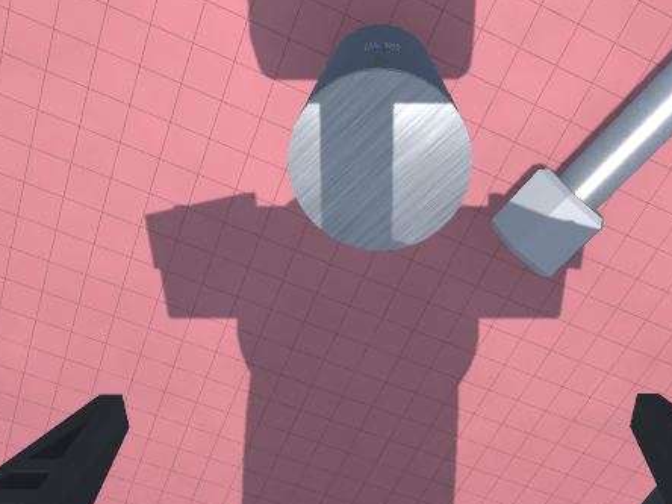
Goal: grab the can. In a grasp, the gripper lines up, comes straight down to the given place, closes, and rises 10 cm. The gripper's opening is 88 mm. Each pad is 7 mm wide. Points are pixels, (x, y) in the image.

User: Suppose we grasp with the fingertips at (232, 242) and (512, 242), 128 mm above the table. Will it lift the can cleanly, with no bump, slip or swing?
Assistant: No.
